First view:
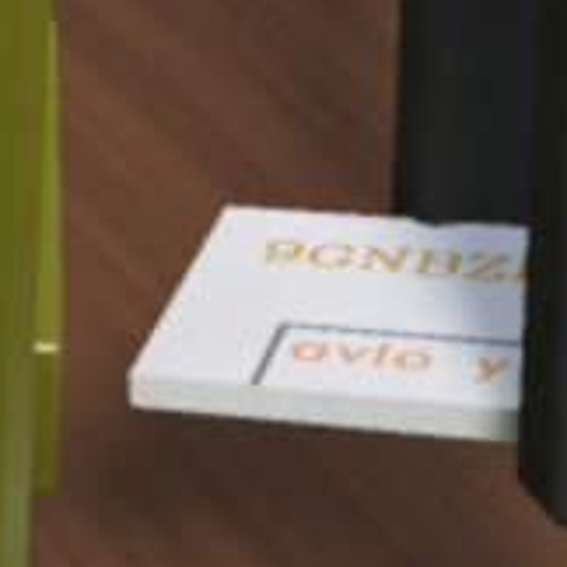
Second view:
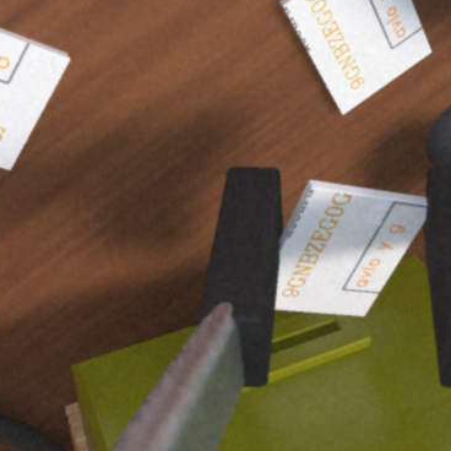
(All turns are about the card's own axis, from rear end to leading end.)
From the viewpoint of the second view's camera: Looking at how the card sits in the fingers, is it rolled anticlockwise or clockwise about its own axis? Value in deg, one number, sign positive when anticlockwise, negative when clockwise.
+14

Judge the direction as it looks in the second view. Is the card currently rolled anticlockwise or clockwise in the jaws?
Anticlockwise

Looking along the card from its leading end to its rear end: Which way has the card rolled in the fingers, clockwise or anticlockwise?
Clockwise
